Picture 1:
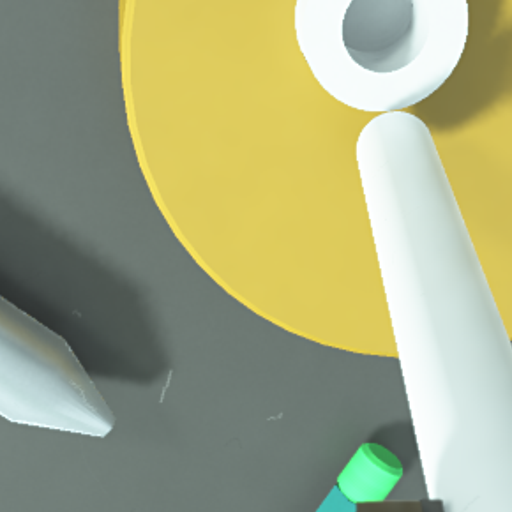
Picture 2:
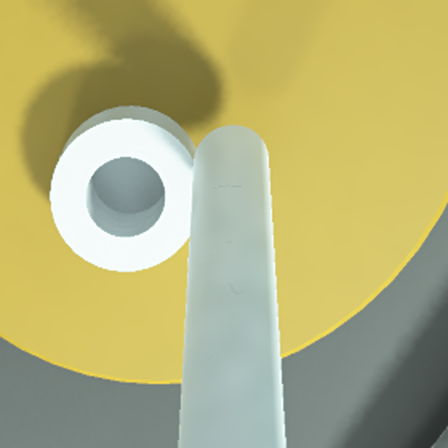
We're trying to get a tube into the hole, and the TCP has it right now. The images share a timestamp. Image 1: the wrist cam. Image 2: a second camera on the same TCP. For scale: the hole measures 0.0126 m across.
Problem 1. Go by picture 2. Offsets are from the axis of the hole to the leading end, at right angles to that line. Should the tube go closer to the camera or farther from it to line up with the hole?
Farther
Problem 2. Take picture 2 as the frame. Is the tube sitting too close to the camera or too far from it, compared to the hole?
Too close
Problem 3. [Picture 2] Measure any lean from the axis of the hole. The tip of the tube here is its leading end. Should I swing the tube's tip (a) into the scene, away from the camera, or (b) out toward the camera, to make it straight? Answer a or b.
a
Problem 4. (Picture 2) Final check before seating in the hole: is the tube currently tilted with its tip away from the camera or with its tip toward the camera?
It is tilted with its tip 6° toward the camera.
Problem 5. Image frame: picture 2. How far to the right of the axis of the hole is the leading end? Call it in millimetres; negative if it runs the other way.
15.4
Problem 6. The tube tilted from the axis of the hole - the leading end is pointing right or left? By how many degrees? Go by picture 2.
Left, 1 deg
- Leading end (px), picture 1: (394, 149)
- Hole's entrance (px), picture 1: (385, 27)
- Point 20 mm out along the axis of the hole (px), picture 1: (414, 64)
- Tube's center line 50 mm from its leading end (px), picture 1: (432, 276)
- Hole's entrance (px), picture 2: (125, 197)
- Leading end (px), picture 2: (230, 162)
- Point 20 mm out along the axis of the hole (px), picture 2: (115, 241)
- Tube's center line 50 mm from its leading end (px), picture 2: (231, 323)
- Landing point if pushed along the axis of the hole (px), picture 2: (230, 158)
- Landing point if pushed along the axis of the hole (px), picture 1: (392, 145)
